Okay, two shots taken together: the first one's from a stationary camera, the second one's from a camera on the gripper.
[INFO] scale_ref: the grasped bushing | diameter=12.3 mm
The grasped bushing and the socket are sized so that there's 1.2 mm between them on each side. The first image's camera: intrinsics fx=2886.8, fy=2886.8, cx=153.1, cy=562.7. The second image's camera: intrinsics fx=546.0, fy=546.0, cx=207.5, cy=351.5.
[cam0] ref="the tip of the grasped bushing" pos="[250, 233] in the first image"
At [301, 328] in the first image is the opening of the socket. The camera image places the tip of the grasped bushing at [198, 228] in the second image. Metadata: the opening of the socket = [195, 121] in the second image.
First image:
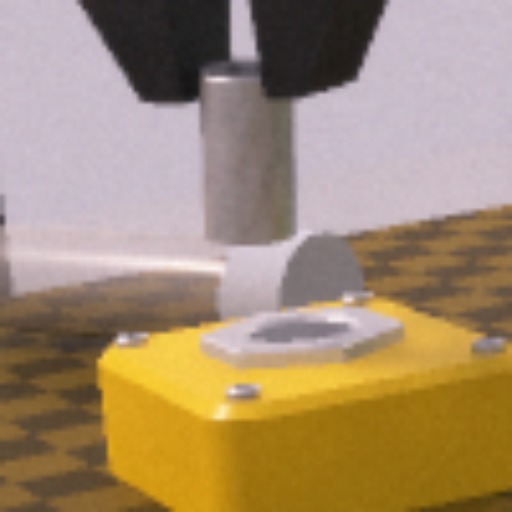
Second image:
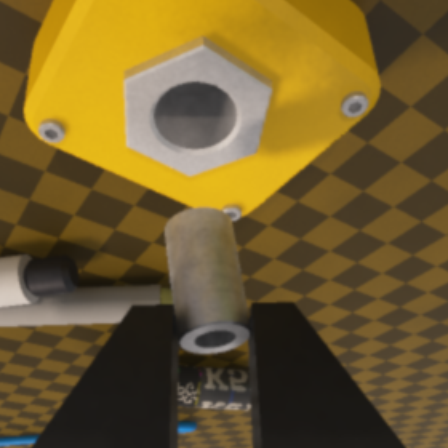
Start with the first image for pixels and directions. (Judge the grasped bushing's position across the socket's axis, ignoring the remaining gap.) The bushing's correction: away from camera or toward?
Away from the camera.

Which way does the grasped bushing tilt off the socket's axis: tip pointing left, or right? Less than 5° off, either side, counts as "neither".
neither

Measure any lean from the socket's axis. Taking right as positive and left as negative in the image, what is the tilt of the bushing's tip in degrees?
-3.6°

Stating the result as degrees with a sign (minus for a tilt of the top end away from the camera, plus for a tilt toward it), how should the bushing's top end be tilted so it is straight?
-4.8°

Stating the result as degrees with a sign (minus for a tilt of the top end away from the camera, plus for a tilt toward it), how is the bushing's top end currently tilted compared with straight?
+4.8°
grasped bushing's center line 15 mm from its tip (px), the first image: [247, 121]
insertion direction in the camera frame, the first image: [0.10, 0.95, 0.29]
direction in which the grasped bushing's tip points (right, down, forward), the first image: [0.04, 0.93, 0.37]
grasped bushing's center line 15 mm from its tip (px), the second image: [209, 302]
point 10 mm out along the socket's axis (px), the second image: [197, 164]
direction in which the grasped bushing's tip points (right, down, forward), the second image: [-0.13, -0.92, 0.38]
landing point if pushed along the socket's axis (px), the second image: [196, 164]
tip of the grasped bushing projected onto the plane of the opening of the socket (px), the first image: [261, 346]
